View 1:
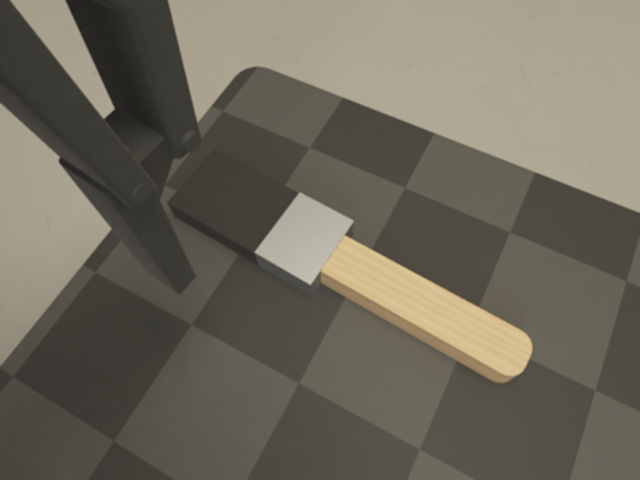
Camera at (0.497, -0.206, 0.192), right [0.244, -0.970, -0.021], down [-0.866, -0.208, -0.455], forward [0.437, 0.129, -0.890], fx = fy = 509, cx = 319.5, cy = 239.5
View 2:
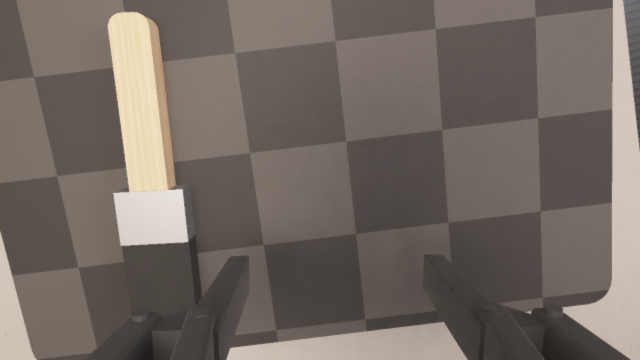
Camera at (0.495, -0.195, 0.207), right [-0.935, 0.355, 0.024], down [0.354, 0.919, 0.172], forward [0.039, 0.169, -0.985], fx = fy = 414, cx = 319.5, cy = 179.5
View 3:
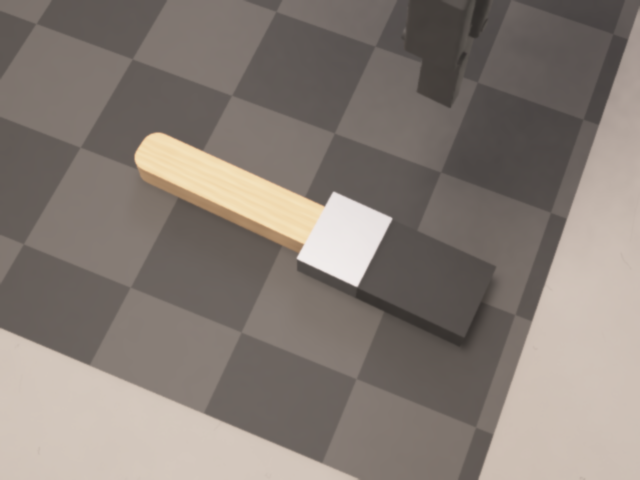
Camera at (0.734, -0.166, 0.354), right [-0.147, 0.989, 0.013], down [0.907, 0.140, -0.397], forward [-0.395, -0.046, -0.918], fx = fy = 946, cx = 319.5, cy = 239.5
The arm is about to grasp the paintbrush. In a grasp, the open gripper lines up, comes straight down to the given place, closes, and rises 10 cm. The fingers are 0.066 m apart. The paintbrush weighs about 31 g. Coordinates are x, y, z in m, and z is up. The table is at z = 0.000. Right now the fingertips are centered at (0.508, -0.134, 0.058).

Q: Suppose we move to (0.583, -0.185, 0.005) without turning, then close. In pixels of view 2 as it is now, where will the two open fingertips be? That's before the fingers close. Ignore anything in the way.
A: (83, 191) and (219, 190)

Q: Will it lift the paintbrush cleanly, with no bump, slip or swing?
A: Yes.

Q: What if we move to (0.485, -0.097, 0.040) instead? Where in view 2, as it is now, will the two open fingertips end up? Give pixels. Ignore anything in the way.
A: (337, 314) and (487, 313)
